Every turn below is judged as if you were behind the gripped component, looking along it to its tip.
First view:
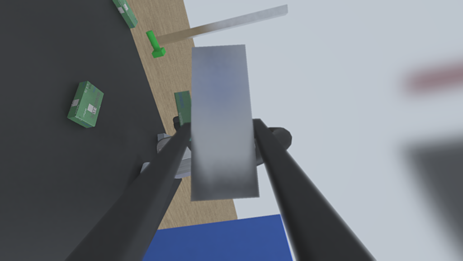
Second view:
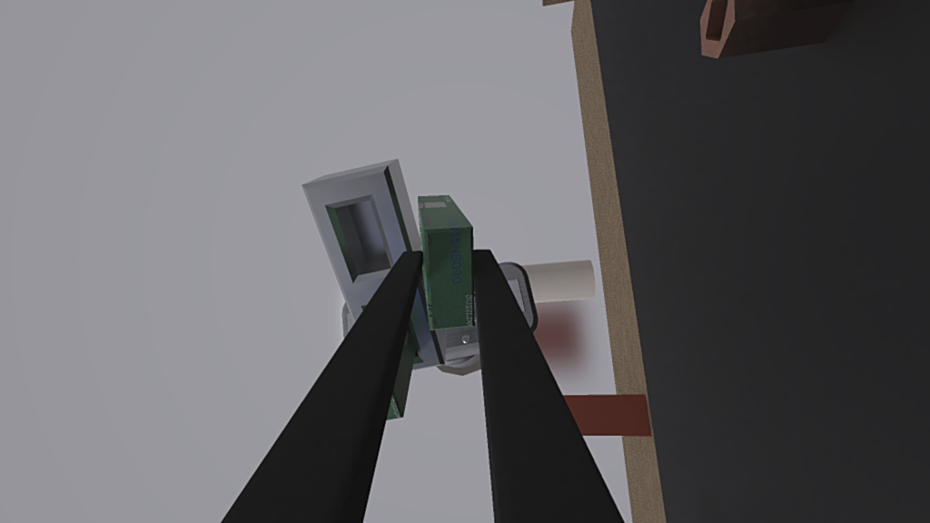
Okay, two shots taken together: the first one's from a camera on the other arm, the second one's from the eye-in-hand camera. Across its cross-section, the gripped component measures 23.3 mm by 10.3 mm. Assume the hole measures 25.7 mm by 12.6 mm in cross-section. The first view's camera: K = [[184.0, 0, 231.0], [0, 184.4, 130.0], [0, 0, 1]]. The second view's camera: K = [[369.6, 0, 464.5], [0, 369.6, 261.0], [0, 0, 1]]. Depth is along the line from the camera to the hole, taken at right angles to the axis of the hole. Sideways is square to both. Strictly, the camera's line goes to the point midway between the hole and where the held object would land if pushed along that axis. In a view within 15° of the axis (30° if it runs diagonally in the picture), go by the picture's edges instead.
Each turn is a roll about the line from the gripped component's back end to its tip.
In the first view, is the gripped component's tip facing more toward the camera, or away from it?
toward
